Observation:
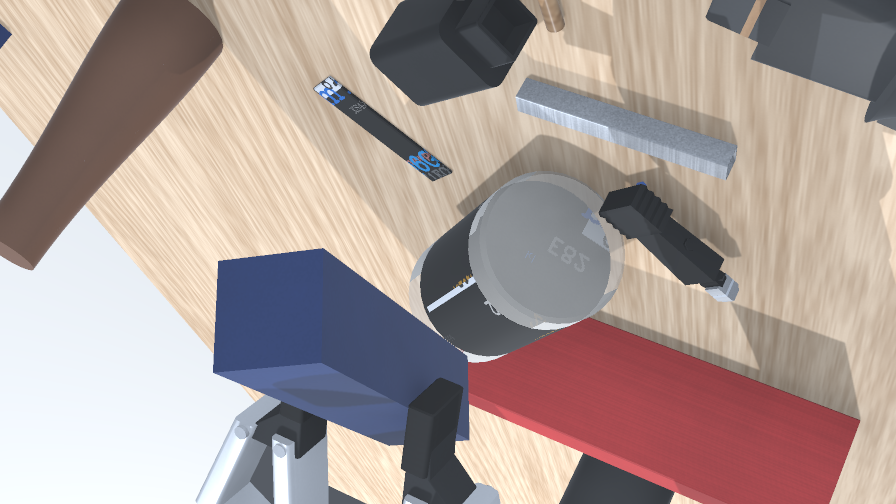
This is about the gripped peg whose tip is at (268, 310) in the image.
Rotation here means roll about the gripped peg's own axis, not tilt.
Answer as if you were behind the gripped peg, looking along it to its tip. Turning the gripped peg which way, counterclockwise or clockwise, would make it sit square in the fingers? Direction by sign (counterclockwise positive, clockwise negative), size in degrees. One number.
26

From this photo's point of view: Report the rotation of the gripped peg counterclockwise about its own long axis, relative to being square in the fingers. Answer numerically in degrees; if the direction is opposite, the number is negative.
26
